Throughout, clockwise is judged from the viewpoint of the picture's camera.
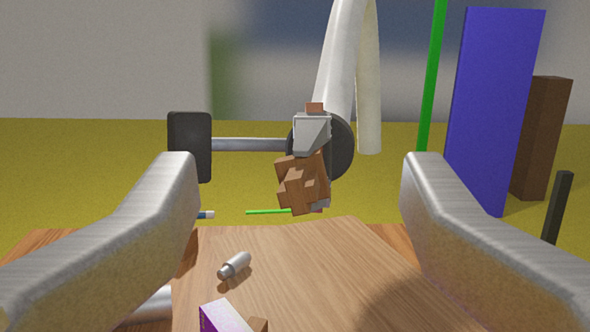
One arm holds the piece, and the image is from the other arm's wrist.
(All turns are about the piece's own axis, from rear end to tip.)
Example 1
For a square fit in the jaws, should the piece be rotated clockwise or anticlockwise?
clockwise
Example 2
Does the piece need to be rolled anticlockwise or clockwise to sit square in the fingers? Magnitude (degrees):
clockwise, 14°
